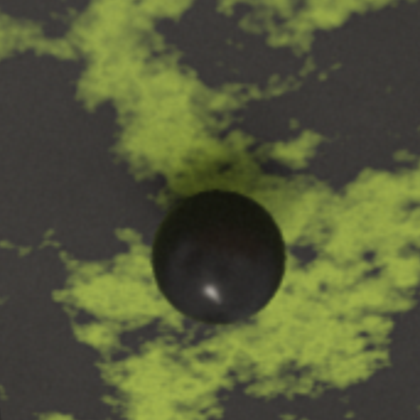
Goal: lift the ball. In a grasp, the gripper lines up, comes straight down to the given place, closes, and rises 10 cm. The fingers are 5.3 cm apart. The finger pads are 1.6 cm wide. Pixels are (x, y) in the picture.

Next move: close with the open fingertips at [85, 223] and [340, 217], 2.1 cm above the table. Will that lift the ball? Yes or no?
No
